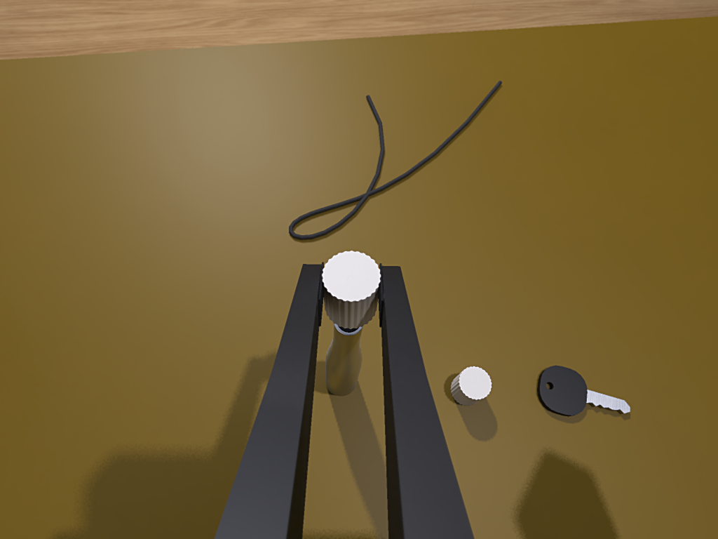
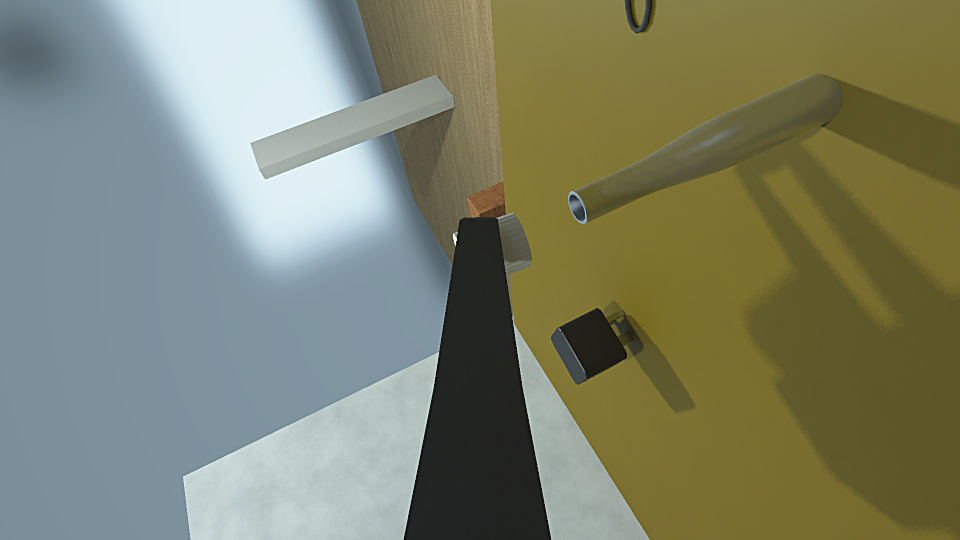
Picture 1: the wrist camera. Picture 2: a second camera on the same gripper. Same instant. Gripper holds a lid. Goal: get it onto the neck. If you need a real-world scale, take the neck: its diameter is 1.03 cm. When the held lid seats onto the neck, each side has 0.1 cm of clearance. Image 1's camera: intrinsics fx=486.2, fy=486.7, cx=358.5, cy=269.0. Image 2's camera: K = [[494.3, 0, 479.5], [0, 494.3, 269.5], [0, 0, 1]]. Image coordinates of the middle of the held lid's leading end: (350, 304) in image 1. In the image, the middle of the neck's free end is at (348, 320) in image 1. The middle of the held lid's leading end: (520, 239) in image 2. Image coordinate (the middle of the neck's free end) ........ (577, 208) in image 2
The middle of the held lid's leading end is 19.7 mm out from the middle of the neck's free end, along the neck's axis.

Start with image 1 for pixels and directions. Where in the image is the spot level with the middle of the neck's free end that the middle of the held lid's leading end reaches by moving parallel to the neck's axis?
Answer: (348, 325)
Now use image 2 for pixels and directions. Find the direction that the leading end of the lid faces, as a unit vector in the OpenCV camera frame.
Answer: [0.93, -0.34, 0.11]
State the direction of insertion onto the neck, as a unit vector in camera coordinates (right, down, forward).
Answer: [0.89, -0.41, 0.19]
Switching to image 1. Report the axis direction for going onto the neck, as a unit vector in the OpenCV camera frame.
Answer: [-0.06, 0.42, 0.90]
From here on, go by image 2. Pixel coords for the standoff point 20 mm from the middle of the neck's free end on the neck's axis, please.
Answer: (517, 235)
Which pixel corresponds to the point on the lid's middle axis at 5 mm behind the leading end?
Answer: (504, 245)
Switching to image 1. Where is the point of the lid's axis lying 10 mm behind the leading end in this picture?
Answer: (351, 288)
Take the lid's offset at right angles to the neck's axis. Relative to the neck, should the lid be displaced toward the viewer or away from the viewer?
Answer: Away from the viewer
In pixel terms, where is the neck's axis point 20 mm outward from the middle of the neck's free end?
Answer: (351, 299)
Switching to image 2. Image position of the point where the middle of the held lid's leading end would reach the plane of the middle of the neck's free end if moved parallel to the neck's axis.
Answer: (579, 212)
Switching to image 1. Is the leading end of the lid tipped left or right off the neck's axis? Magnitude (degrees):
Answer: 2.8 degrees right
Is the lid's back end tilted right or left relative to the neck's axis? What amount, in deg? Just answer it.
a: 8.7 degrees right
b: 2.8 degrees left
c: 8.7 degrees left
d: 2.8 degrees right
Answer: b
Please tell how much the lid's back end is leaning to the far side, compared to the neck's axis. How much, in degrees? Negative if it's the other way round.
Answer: 5.8
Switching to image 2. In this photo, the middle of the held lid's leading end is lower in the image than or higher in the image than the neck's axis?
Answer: lower
